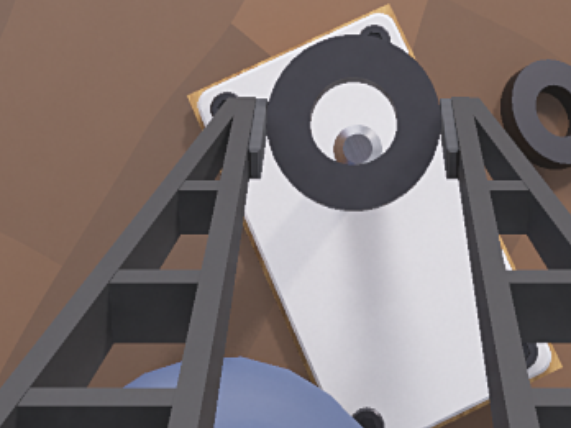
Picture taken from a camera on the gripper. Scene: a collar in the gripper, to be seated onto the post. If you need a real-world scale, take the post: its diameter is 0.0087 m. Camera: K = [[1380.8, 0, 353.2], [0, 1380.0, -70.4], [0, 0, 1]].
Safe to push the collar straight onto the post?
Yes. It's lined up and straight, so guide it straight on.
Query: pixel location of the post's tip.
(357,148)
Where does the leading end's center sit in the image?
(353,124)
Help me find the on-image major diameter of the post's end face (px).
30
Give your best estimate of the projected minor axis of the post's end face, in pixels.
29
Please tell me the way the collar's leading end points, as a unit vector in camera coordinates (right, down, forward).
[0.01, 0.25, 0.97]
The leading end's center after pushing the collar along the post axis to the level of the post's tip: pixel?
(353,150)
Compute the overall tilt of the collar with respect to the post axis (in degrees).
0
